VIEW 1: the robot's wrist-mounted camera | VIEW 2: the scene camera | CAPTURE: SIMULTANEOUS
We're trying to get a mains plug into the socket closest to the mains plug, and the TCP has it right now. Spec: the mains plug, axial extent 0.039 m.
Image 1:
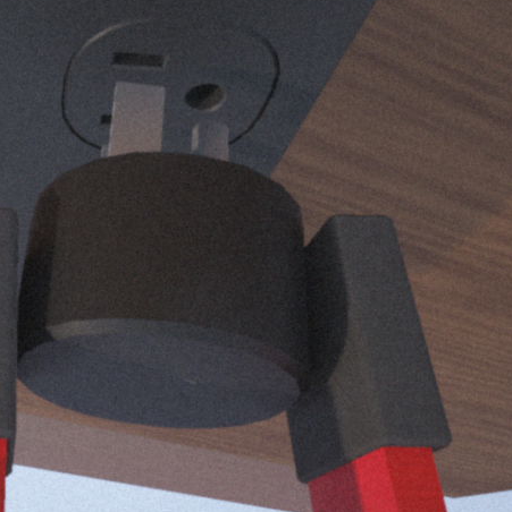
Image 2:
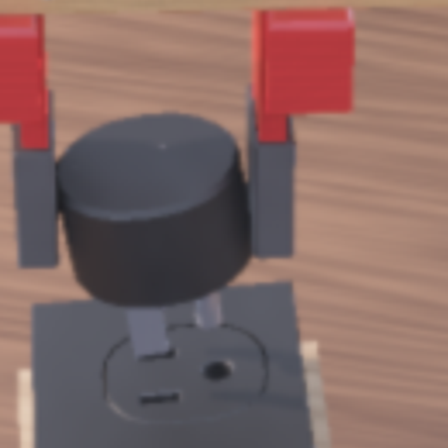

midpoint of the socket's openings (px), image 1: (165, 96)
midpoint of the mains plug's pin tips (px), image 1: (168, 123)
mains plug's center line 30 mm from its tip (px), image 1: (155, 314)
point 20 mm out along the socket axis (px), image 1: (168, 207)
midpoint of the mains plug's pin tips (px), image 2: (178, 327)
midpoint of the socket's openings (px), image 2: (185, 372)
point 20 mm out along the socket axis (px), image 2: (177, 290)
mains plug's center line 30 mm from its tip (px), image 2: (154, 202)
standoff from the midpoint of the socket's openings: 8.3 mm
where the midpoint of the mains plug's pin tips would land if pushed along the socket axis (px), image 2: (181, 361)
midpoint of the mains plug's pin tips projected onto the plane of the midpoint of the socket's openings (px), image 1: (166, 78)

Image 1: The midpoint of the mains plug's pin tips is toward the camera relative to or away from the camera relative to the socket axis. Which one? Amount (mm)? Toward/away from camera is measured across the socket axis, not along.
toward, 3.5 mm

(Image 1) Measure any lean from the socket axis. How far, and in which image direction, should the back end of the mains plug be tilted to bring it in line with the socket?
4.0° to the right

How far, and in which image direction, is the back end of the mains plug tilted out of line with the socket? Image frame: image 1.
4.0° to the left

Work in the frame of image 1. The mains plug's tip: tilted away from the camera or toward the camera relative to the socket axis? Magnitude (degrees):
away, 1.1°
